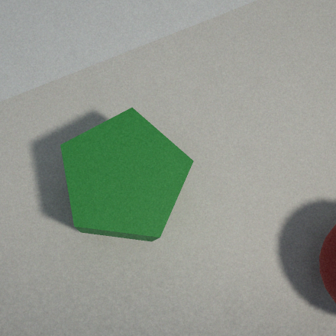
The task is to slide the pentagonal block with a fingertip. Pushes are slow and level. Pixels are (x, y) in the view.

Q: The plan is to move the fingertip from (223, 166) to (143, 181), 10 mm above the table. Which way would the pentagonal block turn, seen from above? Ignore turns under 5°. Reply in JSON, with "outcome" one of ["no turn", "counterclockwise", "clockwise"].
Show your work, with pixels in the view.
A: In the view, it goes mostly left.
The center of mass is at (122, 182).
The push's line passes through the center of mass.
Pushing left, through the center of mass, slides it with almost no turn.
Answer: {"outcome": "no turn"}
